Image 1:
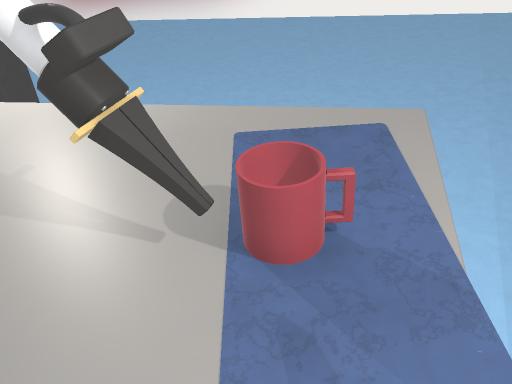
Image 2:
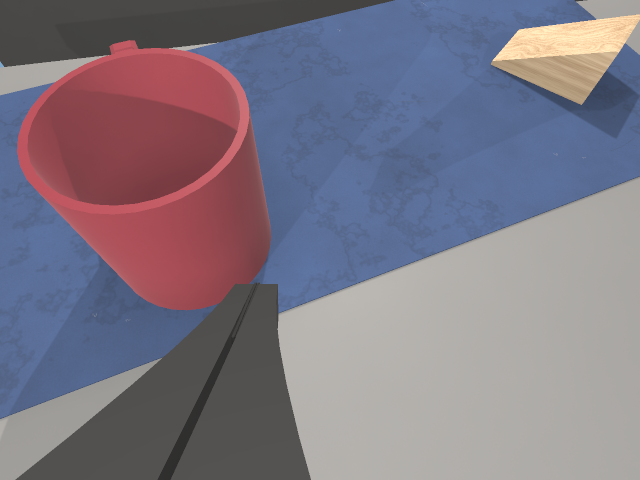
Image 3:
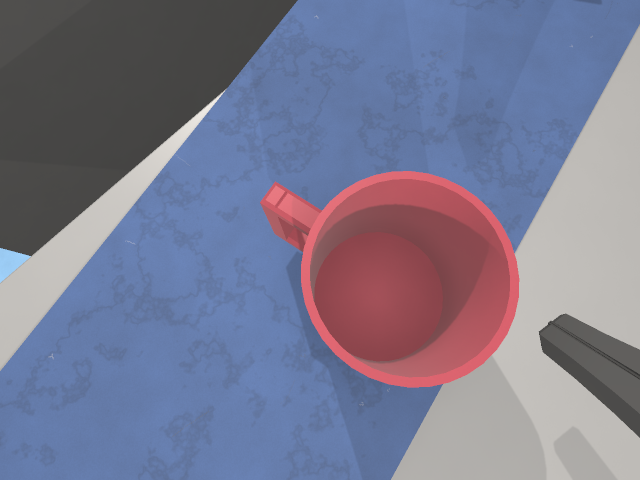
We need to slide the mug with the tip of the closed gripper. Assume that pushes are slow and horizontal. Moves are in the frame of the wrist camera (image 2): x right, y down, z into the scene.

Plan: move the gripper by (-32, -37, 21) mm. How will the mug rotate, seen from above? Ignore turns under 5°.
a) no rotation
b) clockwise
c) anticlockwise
a

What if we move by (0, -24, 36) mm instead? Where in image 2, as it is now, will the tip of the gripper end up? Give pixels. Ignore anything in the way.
(269, 235)

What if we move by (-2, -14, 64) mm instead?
(271, 255)

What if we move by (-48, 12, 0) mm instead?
(129, 330)

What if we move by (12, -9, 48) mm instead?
(296, 266)

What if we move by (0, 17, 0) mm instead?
(257, 344)

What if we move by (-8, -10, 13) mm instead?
(243, 269)

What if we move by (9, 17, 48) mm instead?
(291, 320)
